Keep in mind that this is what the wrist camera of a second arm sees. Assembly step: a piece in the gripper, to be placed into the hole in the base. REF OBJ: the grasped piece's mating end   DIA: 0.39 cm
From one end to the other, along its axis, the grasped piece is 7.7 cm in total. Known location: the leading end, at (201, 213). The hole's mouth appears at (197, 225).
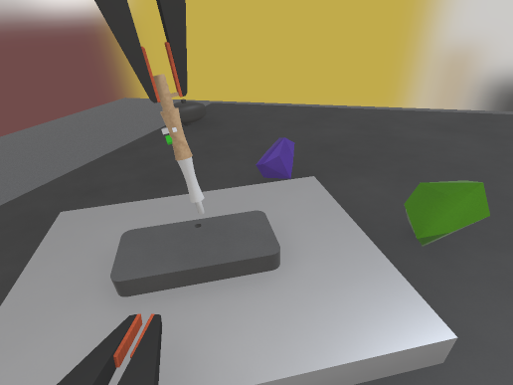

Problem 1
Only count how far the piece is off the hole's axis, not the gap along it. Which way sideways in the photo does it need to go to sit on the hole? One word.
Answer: left
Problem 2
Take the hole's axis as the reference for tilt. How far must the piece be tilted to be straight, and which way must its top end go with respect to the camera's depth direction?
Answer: 8 degrees, top end toward the camera
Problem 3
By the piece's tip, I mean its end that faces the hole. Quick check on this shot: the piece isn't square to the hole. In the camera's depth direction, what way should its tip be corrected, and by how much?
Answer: Away from the camera, 8°
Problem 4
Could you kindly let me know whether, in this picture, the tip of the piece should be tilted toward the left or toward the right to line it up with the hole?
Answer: The tip should be tilted toward the left.
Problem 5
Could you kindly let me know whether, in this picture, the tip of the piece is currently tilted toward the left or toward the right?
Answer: The tip is tilted toward the right.
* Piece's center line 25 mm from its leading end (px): (189, 175)
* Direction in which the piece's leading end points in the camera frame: [0.20, 0.86, 0.46]
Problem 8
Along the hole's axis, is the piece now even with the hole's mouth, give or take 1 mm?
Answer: No
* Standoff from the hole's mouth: 0.0079 m
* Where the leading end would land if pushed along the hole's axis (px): (203, 224)
